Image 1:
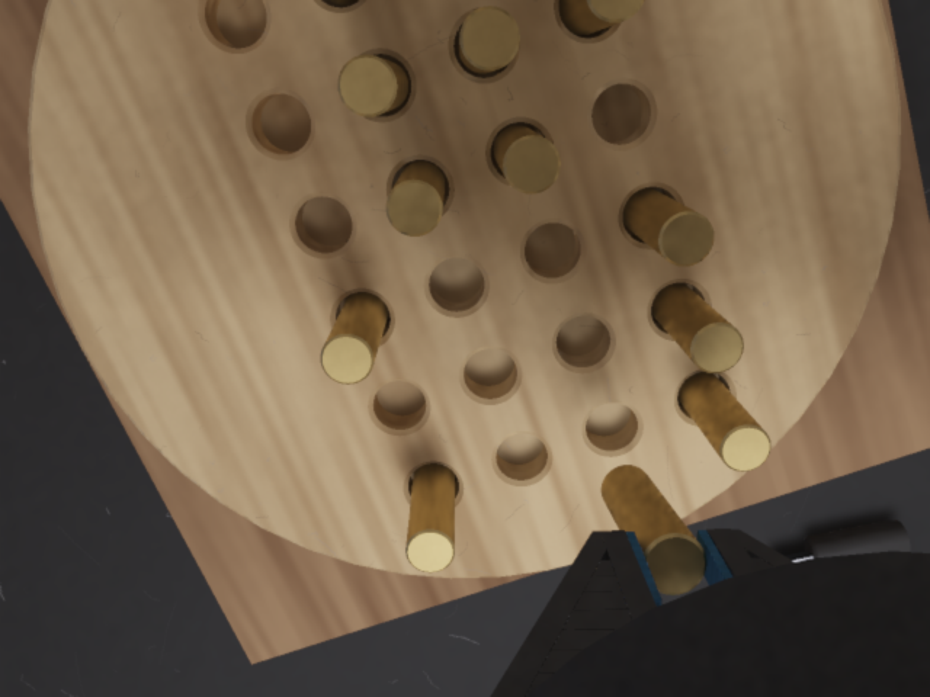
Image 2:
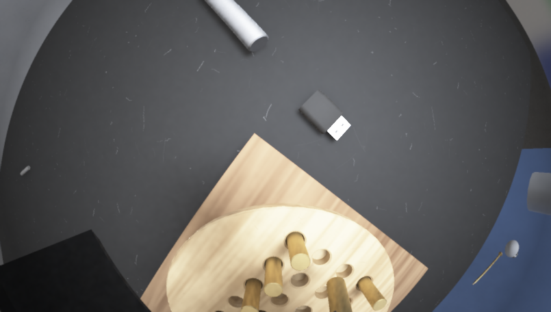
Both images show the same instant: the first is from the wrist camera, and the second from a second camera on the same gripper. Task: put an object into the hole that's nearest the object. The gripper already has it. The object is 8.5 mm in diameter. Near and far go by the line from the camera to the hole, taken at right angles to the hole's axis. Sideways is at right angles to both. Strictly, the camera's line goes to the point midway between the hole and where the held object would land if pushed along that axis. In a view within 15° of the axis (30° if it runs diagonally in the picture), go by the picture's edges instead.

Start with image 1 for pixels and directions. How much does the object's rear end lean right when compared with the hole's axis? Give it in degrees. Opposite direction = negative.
4

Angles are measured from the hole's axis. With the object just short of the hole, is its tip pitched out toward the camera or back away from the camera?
Back away from the camera

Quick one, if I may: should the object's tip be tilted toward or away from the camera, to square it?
Toward
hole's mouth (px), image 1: [612, 428]
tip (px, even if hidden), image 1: [626, 488]
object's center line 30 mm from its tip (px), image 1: [672, 562]
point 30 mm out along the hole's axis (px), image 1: [647, 504]
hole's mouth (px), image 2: [321, 258]
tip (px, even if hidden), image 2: [335, 283]
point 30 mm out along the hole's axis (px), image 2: [336, 289]
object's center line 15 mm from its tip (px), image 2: [339, 306]
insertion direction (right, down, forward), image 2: [-0.01, 0.00, 1.00]
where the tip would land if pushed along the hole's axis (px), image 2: [324, 259]
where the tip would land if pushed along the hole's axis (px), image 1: [602, 432]
